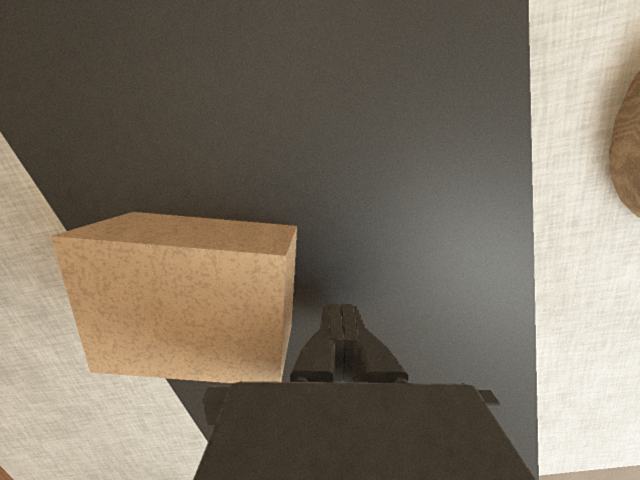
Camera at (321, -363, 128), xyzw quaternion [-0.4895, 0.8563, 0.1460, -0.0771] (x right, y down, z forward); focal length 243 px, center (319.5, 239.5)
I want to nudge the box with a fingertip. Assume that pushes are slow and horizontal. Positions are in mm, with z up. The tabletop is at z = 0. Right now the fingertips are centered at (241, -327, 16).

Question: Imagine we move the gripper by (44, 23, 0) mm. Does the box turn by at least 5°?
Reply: Yes

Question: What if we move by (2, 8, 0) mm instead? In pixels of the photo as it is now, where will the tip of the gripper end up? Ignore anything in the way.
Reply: (325, 325)

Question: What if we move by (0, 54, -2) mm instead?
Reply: (261, 358)
